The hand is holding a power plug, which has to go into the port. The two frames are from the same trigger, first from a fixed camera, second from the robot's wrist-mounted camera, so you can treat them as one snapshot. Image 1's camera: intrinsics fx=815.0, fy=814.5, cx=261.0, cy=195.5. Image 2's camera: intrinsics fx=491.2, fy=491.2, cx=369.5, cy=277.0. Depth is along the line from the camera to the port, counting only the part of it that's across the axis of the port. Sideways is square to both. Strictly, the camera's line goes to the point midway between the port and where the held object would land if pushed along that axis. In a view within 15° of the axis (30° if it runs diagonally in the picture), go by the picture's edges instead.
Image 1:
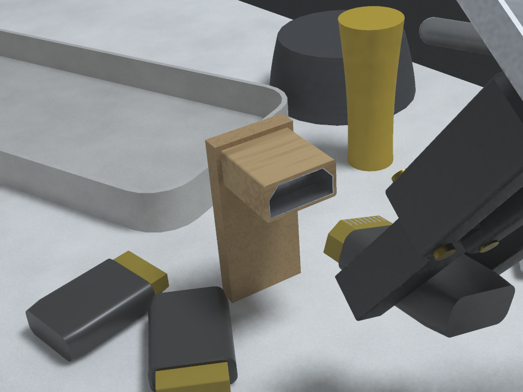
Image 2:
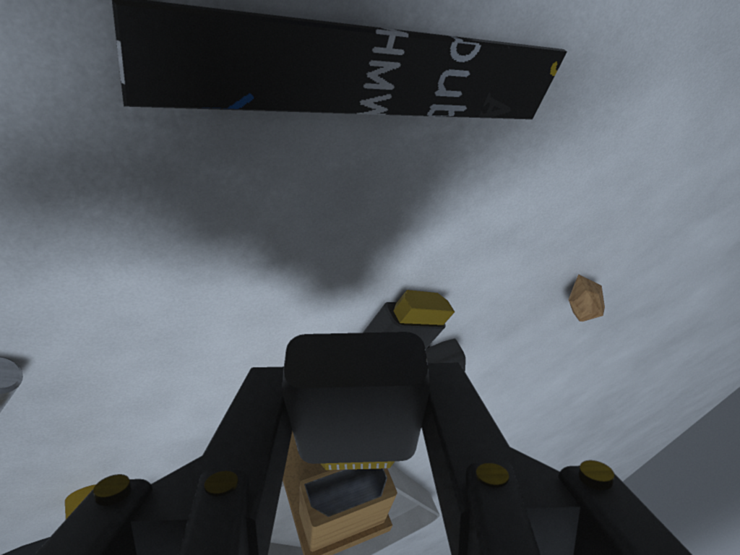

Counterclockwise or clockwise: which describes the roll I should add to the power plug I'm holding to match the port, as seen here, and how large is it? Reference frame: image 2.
Counterclockwise, 20°.
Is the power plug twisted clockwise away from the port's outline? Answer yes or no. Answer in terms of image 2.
Yes
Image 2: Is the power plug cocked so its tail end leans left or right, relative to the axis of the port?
Left
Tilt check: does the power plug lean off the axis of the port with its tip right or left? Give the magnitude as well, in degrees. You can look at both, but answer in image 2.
Right, 5°
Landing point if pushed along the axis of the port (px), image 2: [348, 487]
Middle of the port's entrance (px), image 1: [301, 191]
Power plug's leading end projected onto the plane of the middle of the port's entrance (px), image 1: [301, 191]
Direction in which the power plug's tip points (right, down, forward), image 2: [-0.01, 0.64, 0.77]
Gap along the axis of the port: 27.5 mm
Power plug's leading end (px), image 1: [355, 232]
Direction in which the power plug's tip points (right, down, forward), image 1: [-0.61, -0.40, 0.69]
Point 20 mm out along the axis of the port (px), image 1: [339, 220]
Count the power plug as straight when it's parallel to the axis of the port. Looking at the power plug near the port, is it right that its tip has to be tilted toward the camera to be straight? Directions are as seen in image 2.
Yes
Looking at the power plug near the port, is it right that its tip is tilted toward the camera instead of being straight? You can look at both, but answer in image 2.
No
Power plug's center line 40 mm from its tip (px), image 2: [356, 372]
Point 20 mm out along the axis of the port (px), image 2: [354, 461]
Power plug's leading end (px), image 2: [357, 450]
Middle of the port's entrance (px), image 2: [348, 488]
